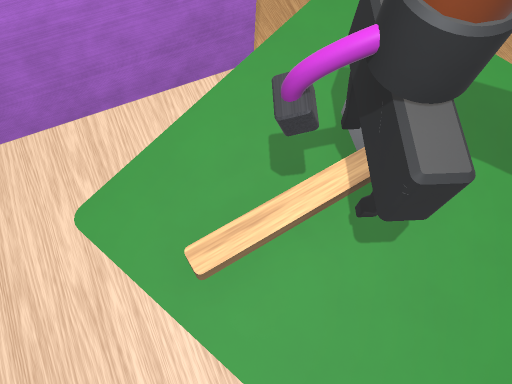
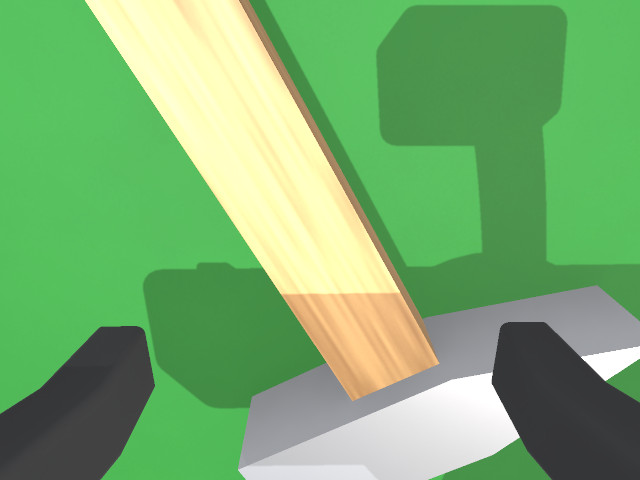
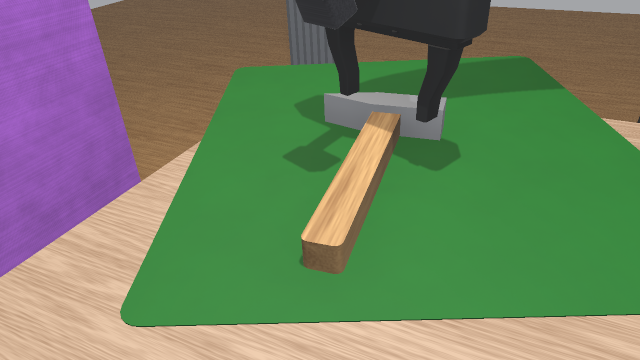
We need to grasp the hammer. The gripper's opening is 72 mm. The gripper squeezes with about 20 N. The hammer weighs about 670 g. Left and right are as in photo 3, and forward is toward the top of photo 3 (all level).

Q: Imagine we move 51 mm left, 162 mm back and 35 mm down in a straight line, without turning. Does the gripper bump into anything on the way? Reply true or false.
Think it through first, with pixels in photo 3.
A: Path of the gripper's tip: (385, 104) to (329, 274)
Height above the table: 44 mm to 9 mm
Nothing is in the way.
Answer: false
